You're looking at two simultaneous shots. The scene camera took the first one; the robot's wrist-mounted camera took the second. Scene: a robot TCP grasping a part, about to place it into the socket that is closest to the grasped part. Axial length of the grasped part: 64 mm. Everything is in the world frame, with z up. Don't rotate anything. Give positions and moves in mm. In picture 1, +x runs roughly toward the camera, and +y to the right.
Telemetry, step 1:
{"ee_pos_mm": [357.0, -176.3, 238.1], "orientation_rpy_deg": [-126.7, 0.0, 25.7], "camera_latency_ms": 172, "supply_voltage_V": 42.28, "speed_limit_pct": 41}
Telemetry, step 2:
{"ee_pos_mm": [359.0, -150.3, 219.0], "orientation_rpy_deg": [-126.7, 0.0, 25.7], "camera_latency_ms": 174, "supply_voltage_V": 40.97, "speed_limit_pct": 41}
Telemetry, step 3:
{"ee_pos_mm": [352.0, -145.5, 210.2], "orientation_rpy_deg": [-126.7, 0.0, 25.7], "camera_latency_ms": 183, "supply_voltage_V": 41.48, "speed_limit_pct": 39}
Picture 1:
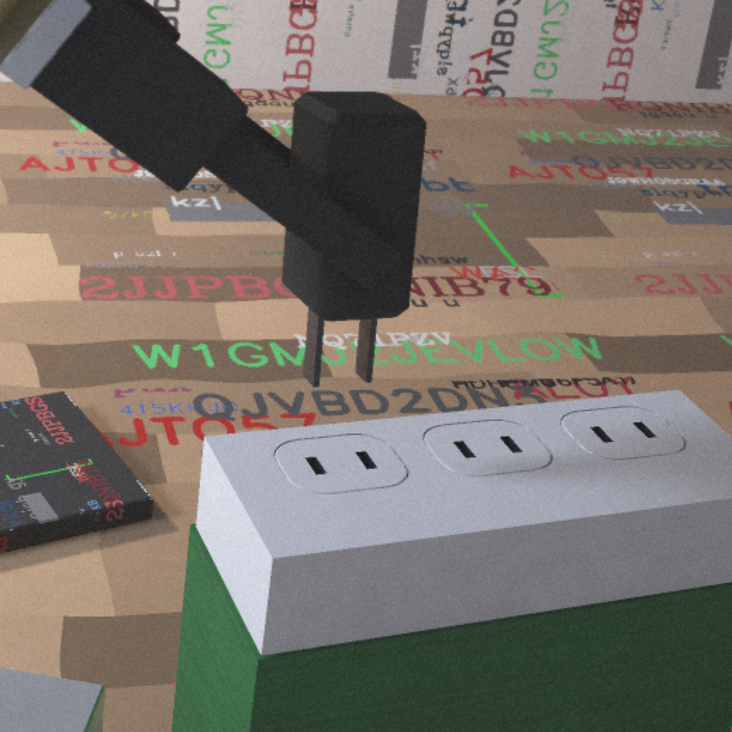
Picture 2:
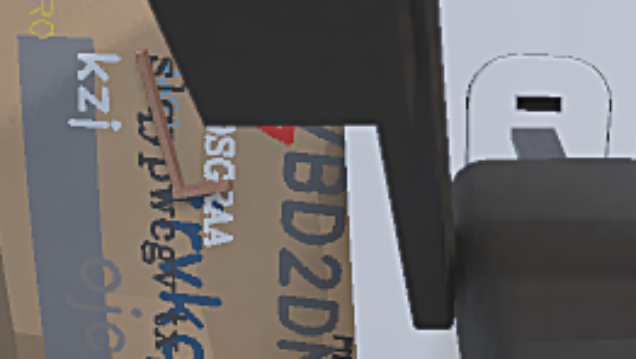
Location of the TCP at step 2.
[359.0, -150.3, 219.0]

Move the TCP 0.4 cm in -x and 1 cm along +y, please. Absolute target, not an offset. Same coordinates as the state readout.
[348.0, -135.5, 210.2]
